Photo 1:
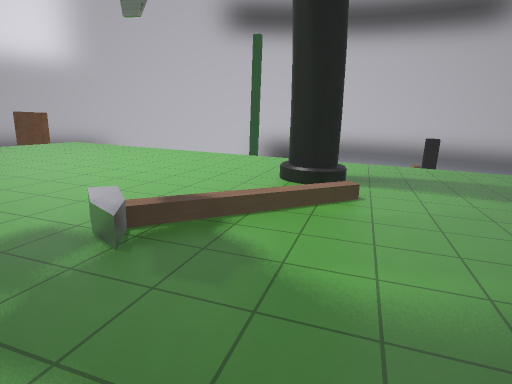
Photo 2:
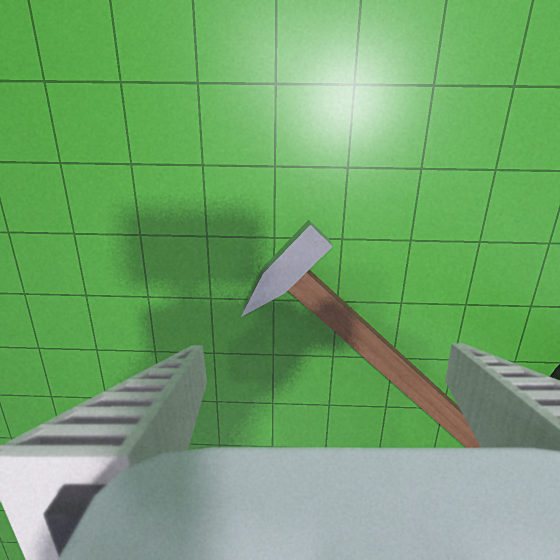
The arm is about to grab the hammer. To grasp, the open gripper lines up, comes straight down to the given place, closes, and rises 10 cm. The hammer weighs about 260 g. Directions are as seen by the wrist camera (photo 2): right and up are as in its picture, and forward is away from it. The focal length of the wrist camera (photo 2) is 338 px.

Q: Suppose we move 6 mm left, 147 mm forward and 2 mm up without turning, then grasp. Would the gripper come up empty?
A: Yes

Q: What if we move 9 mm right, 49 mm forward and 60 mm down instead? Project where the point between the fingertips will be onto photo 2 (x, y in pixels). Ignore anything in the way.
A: (331, 467)

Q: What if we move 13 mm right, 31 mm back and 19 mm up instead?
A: (400, 311)

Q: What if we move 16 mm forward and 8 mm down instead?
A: (319, 374)

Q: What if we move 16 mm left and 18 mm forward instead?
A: (274, 351)

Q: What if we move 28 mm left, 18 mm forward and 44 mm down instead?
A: (241, 472)

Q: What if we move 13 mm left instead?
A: (284, 363)

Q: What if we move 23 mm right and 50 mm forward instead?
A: (360, 336)

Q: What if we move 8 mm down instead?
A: (325, 388)
